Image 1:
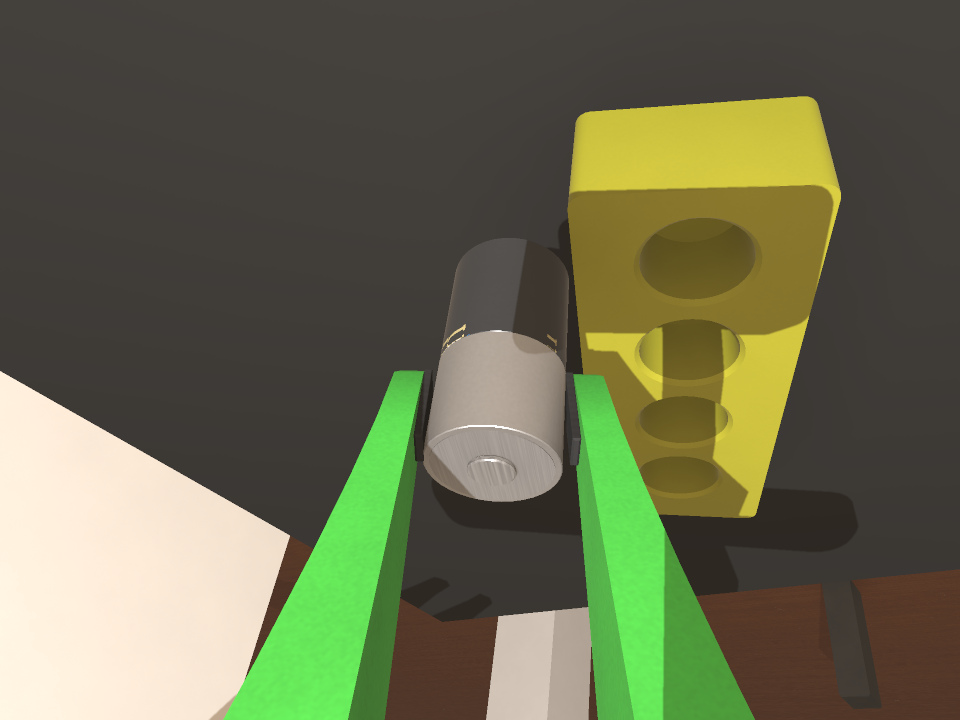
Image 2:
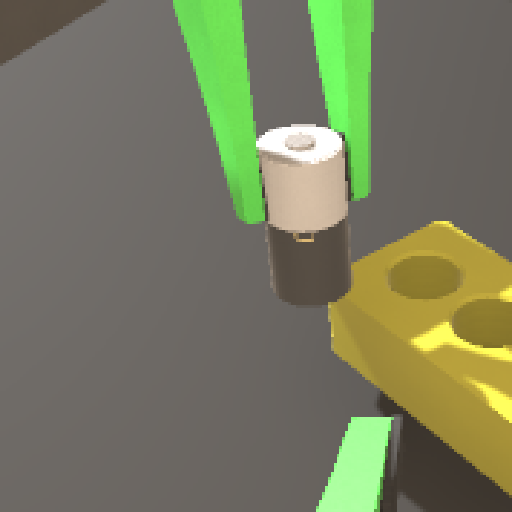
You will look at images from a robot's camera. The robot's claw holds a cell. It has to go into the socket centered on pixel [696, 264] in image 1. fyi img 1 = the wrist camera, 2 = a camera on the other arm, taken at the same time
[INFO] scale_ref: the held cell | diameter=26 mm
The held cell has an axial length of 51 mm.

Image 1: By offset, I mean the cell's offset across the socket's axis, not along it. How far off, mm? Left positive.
42.0 mm
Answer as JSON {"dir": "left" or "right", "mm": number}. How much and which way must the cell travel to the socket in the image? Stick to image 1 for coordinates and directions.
{"dir": "right", "mm": 42.0}
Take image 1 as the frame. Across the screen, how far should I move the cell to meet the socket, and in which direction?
42.0 mm to the right
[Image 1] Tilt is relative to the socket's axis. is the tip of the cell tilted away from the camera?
yes
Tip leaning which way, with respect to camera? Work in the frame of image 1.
Away from the camera.
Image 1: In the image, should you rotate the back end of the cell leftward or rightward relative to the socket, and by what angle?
Leftward, 2°
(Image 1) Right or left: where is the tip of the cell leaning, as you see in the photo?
left
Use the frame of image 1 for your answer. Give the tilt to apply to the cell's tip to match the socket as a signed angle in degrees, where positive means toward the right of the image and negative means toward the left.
+2°
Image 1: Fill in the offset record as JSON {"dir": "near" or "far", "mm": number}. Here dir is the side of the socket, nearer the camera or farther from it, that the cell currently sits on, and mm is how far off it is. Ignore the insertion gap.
{"dir": "near", "mm": 5.5}
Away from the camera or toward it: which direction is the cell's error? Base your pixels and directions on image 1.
Toward the camera.
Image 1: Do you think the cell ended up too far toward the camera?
Yes
